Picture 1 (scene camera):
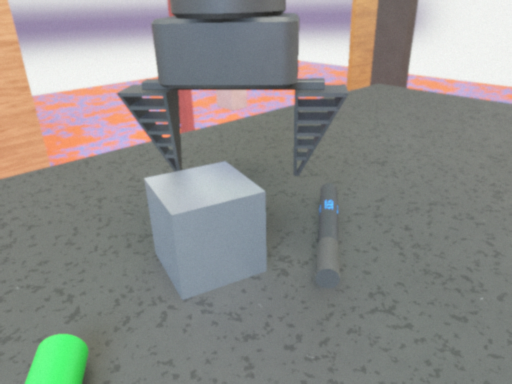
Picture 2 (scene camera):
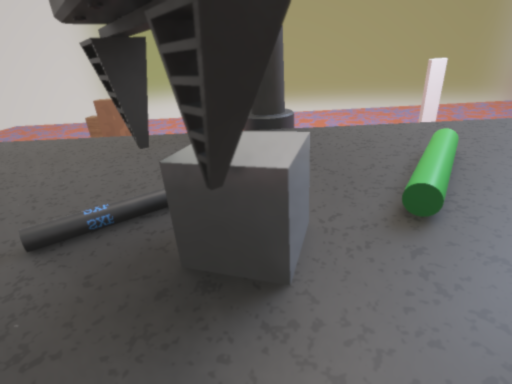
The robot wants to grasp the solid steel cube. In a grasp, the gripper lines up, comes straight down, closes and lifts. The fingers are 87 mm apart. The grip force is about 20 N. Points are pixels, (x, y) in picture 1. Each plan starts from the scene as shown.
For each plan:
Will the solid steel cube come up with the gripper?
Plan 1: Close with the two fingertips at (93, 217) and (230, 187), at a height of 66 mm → No
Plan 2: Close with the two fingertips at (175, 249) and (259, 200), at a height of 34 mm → No
